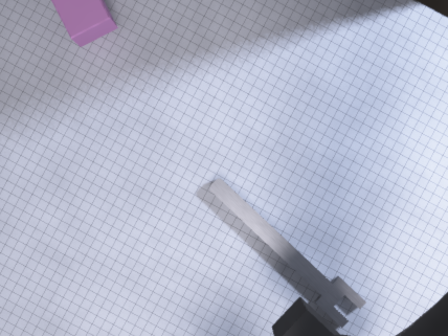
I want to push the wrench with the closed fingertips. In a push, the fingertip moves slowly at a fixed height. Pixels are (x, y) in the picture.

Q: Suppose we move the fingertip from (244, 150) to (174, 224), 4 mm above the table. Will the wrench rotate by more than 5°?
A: Yes
